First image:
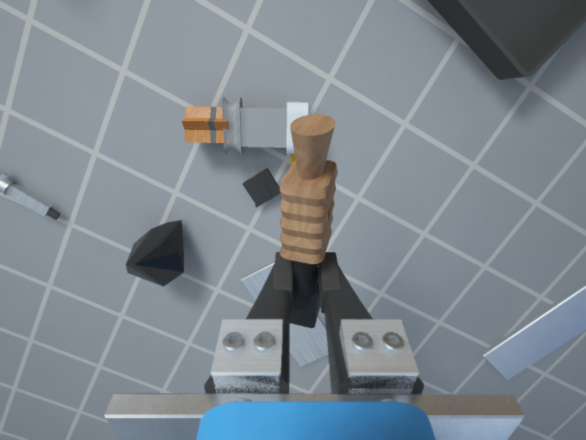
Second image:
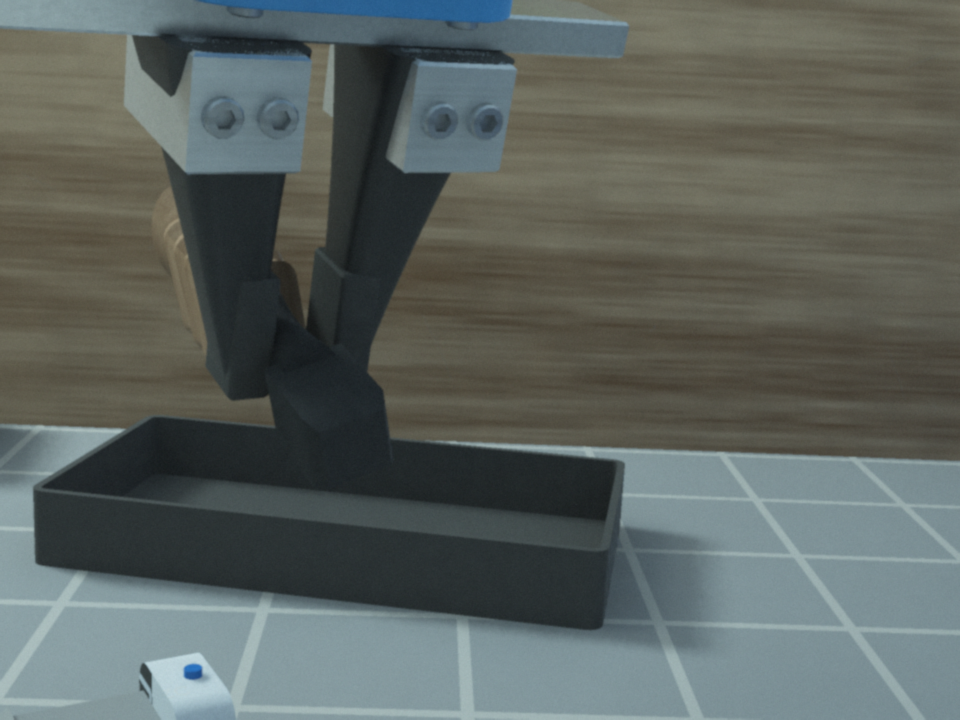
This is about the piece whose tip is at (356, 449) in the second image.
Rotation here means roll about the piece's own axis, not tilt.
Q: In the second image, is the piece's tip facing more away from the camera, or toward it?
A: toward

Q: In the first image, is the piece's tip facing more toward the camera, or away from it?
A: away

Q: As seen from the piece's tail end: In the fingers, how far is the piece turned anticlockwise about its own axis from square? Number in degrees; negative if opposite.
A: -15

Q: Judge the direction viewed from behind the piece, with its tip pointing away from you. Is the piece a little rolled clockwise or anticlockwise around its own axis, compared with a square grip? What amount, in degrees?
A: clockwise, 15°

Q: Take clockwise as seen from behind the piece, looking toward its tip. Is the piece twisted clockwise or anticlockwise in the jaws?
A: clockwise
